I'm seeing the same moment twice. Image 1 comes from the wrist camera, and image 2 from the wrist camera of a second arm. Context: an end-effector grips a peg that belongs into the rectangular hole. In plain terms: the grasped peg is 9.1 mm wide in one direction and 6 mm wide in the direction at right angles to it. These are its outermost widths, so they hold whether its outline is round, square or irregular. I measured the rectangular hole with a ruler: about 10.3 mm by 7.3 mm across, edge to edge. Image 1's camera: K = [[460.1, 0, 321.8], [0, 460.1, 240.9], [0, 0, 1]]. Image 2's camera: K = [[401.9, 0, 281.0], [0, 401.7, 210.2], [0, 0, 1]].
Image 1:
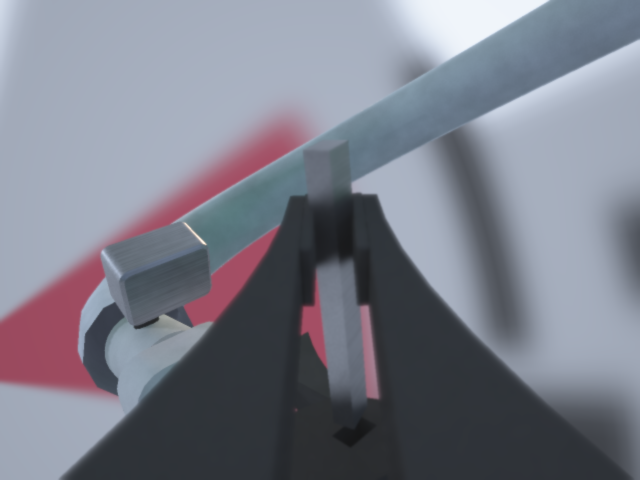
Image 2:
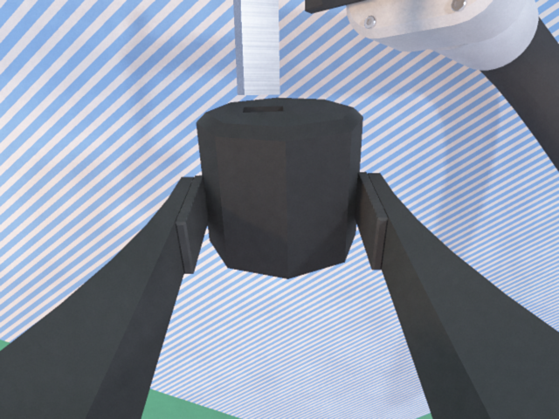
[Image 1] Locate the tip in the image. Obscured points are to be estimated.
(350, 414)
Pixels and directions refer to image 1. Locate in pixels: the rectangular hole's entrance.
(354, 430)
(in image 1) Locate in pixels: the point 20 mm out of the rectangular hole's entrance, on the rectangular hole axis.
(342, 367)
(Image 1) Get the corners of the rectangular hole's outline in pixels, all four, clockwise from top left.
(331, 436), (358, 414), (377, 425), (350, 448)
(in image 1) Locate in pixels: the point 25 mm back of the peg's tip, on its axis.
(343, 338)
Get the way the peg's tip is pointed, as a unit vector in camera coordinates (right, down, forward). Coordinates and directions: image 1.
[0.10, 0.91, 0.40]
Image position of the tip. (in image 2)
(258, 94)
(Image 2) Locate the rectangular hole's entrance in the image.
(263, 109)
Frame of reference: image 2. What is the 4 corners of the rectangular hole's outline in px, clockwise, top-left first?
(243, 107), (282, 105), (284, 111), (242, 112)
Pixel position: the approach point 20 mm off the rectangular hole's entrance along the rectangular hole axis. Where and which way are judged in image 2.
(259, 23)
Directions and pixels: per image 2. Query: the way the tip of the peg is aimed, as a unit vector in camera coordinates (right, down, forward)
[0.01, 0.96, 0.29]
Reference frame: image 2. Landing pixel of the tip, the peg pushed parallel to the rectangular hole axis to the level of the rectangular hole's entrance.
(259, 110)
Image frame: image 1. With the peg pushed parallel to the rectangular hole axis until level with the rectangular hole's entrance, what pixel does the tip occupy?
(353, 425)
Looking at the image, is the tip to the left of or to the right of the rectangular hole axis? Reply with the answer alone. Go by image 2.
Left
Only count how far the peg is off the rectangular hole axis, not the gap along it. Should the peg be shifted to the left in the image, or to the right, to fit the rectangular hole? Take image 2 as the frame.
It should be shifted to the right.
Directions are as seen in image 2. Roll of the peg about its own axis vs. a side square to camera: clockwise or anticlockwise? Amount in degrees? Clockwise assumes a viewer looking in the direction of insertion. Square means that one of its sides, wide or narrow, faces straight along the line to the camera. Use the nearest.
19° anticlockwise
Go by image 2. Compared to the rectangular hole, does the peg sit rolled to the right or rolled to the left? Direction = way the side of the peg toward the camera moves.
Right
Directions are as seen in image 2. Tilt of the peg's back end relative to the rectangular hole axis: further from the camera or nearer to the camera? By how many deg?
8° further
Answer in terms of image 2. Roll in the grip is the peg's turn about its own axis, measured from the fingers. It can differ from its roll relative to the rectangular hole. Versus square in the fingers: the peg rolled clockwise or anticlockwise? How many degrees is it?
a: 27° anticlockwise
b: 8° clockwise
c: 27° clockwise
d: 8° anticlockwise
c
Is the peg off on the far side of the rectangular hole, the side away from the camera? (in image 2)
No
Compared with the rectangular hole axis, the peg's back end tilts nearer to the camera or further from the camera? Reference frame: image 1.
Nearer
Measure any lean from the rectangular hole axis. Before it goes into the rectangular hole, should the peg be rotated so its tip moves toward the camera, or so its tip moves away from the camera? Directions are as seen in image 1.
It should be rotated so its tip moves toward the camera.
